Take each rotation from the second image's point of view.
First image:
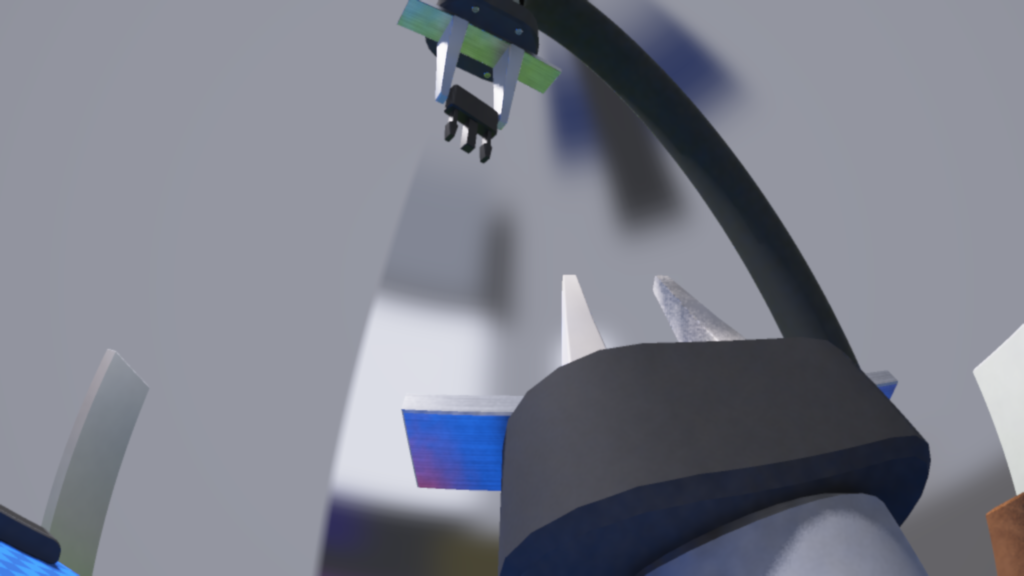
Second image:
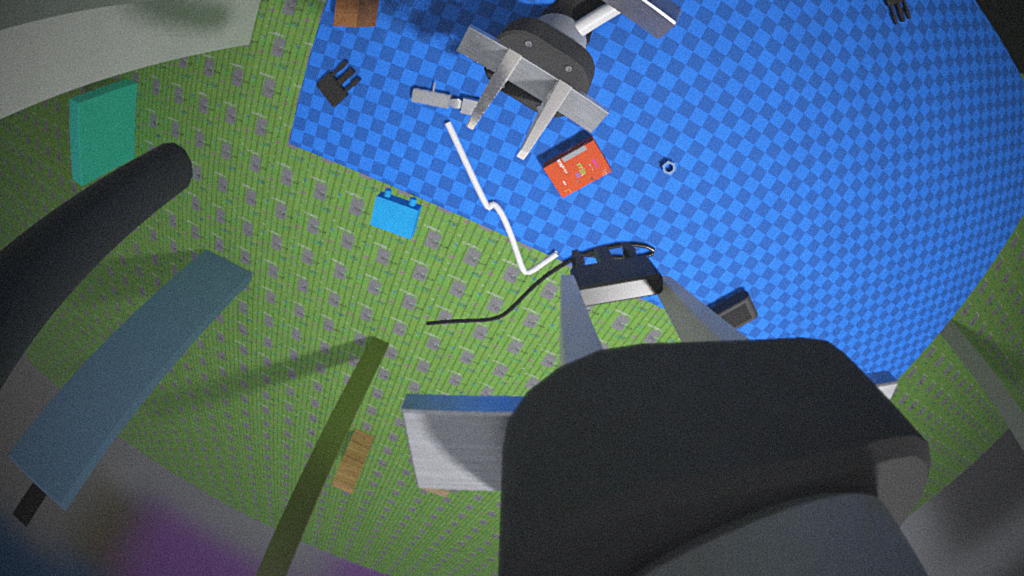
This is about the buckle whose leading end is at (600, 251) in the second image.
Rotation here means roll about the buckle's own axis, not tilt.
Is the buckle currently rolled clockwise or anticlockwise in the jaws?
Anticlockwise
